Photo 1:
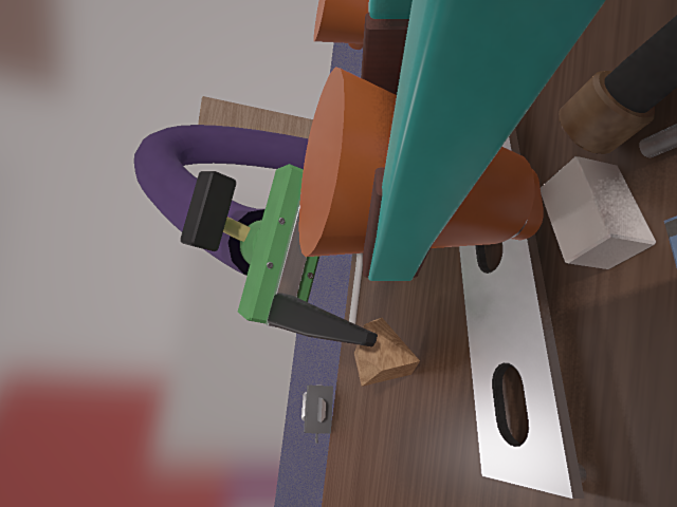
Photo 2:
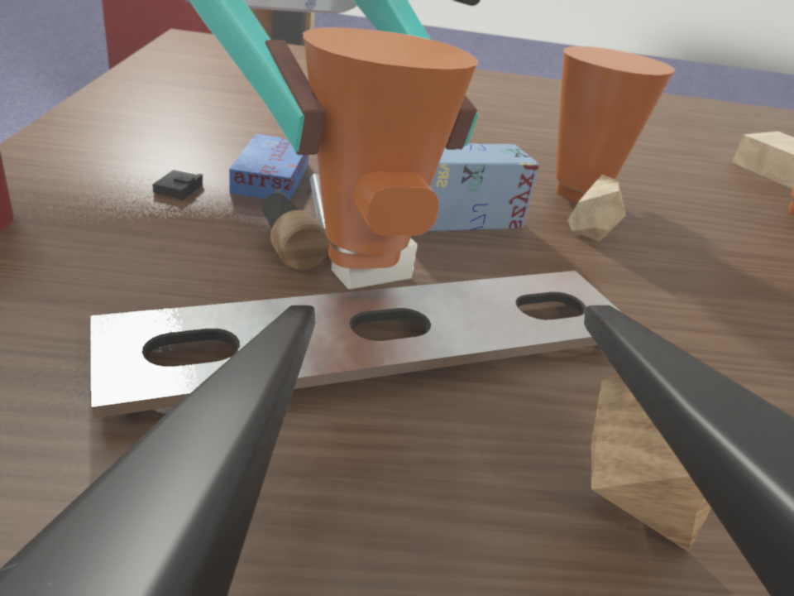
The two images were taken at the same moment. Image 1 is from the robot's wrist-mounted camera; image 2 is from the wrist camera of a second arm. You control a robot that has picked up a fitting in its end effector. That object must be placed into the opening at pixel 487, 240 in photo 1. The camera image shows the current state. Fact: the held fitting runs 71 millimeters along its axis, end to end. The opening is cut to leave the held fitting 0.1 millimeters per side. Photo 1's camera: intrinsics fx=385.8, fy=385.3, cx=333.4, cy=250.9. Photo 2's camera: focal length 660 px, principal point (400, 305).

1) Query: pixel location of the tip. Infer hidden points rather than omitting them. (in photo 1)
(524, 203)

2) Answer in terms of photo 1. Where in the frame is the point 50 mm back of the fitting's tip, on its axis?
(384, 178)

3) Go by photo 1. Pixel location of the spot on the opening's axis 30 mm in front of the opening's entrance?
(419, 230)

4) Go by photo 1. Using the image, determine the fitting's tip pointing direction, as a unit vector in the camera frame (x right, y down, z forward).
[0.96, 0.12, 0.25]

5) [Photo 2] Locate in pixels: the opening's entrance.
(390, 323)

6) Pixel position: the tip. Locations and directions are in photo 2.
(364, 258)

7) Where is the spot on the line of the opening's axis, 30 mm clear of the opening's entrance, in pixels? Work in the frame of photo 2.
(402, 240)

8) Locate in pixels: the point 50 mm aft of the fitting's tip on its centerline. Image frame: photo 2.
(382, 116)

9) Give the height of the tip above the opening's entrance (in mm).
7 mm

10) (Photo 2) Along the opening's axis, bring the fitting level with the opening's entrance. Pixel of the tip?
(362, 276)

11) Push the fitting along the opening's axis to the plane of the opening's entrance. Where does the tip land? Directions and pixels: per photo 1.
(542, 207)

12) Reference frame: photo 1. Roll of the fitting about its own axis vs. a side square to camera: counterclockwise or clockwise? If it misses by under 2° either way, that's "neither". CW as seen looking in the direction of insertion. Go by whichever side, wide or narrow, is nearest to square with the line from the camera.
counterclockwise

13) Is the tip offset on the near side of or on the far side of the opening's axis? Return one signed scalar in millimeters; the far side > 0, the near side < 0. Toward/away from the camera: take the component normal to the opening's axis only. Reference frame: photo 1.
-26

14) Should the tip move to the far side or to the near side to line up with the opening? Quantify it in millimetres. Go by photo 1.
far side, 26 mm

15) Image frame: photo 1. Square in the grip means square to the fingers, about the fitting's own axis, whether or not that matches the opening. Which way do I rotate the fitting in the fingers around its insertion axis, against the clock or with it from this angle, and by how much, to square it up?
Against the clock, 9.4°

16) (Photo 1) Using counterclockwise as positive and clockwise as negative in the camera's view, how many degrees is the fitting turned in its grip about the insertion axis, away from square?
-9.4°

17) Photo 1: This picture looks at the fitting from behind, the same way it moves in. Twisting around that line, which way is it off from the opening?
Clockwise.

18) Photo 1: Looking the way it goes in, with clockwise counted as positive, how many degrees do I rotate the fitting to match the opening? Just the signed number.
-4.2

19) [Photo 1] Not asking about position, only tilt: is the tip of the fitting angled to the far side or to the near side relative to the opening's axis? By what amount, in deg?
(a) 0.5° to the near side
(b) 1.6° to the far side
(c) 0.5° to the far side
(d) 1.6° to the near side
b

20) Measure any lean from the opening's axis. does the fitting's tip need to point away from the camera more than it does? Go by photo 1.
no
